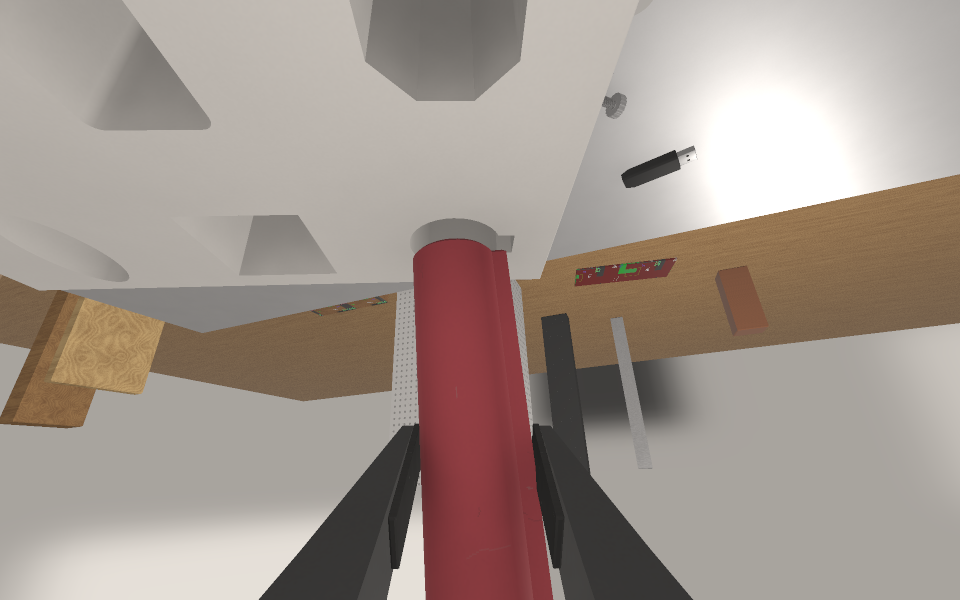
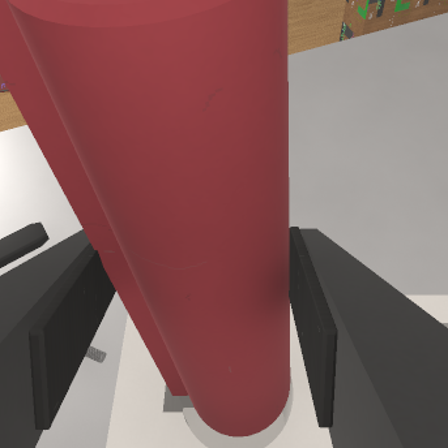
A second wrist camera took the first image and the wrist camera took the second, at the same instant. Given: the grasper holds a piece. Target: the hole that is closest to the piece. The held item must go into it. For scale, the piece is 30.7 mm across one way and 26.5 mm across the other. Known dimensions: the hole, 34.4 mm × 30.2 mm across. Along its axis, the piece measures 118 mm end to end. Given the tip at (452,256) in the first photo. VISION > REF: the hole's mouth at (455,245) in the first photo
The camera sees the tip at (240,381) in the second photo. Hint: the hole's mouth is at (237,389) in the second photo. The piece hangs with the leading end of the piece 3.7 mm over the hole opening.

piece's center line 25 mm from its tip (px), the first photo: (458,328)
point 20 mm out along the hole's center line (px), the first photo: (456,300)
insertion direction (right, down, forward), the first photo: [-0.04, -0.91, 0.41]
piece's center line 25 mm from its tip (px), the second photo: (231,343)
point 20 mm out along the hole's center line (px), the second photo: (235,366)
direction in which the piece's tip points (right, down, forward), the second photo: [0.07, 0.70, 0.71]
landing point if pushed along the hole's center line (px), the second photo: (240,385)
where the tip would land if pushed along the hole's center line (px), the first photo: (452,247)
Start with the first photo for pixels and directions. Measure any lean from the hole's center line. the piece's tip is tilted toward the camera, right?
yes
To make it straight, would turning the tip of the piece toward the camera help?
No
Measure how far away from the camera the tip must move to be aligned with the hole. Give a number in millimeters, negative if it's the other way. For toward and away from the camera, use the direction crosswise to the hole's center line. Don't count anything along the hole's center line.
-1
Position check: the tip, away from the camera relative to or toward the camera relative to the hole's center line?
away
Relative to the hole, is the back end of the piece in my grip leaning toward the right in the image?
Yes
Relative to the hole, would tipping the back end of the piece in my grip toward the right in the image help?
No
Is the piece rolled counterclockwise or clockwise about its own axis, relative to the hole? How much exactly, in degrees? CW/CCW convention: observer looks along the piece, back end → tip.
1° counterclockwise
